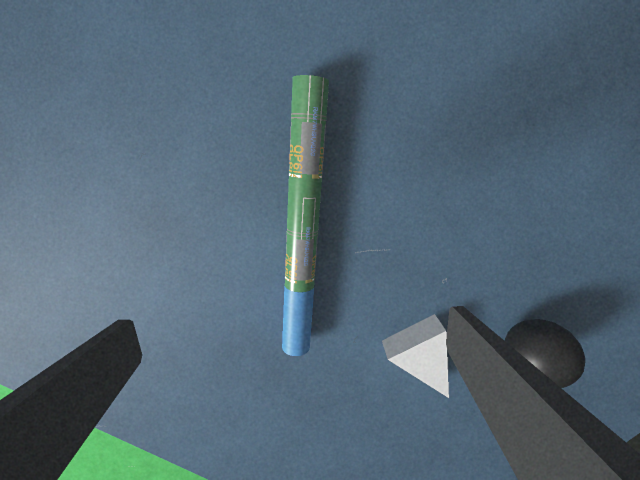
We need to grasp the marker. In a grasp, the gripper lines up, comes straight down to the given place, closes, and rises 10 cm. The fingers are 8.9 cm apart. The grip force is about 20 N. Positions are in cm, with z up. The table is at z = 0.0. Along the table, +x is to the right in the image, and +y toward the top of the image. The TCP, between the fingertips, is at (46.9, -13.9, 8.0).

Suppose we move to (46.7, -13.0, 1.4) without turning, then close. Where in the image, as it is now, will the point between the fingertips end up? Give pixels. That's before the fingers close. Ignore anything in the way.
(298, 234)

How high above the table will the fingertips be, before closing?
1.4 cm

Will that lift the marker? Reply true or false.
false
